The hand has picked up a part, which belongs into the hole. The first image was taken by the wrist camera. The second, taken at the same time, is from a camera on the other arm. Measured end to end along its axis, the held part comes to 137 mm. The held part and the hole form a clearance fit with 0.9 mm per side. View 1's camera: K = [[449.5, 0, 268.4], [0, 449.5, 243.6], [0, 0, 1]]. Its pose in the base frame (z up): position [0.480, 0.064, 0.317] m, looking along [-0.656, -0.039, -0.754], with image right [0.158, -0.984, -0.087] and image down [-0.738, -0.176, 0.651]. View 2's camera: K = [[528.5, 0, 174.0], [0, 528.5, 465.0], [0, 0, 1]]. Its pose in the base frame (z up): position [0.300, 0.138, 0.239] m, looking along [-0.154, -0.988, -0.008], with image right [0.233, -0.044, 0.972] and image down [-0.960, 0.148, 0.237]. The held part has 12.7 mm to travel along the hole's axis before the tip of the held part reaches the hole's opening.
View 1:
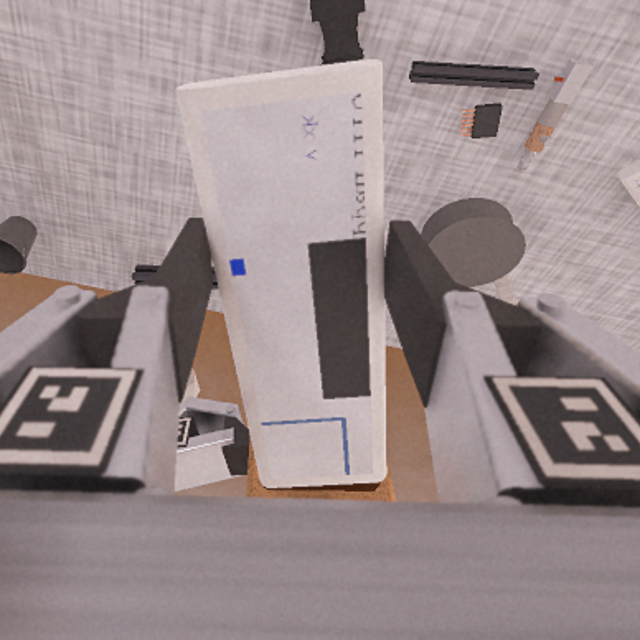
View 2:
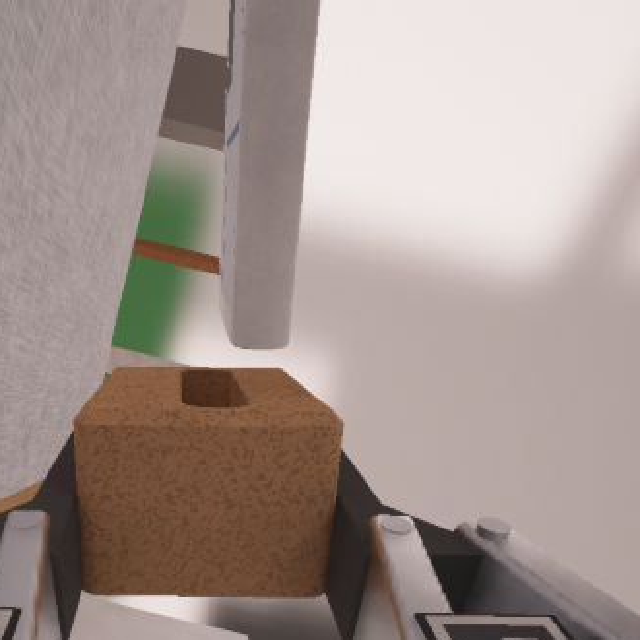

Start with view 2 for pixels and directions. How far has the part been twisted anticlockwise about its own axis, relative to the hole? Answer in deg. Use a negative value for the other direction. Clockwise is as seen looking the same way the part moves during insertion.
-1
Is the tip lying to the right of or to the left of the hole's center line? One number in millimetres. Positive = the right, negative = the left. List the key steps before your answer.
Tip at (248, 323), hole at (210, 384)
Gap along the axis ≈ 12.7 mm
Pushed straight in, it lands at (245, 384)
Its miss has a component of 34.9 px to the right
Scale that way ≈ 4.63 px/mm
Offset = 34.9 / 4.63 = 7.5 mm
Answer: 7.5
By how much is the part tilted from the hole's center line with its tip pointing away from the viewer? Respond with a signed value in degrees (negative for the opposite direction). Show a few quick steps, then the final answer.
If it were straight, the part would be seen about 87° from end-on
It's seen about 79° from end-on
Its back end leans 87 - 79 = 8° toward the viewer, so its tip points away from the viewer
Answer: 8
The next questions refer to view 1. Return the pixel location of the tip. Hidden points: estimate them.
(322, 472)
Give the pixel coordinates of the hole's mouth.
(318, 475)
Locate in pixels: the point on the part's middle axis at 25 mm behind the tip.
(316, 424)
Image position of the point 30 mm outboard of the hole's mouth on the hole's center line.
(323, 422)
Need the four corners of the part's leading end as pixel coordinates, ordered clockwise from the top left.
(260, 462), (382, 455), (388, 482), (259, 489)
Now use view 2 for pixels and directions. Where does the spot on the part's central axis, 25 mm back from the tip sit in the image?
(256, 188)
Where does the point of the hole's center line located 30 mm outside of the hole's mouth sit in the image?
(214, 233)
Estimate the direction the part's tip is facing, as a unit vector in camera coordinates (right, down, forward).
[0.00, 0.90, 0.44]
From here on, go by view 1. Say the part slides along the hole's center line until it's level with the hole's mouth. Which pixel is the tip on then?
(320, 493)
